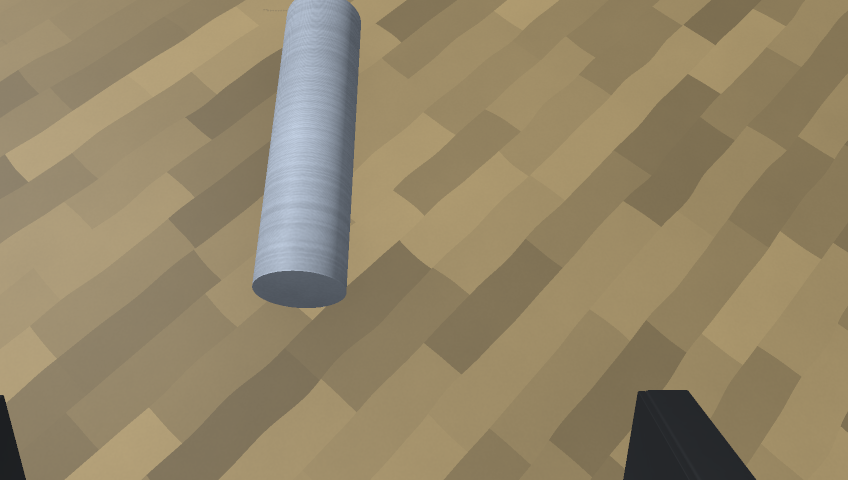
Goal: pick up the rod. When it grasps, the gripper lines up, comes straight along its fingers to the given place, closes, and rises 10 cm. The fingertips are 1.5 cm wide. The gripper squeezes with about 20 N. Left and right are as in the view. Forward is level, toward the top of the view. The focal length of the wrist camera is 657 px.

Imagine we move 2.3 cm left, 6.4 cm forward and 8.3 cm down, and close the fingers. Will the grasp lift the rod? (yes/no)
no

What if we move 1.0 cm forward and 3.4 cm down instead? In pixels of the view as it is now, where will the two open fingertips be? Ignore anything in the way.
(131, 425) and (562, 421)
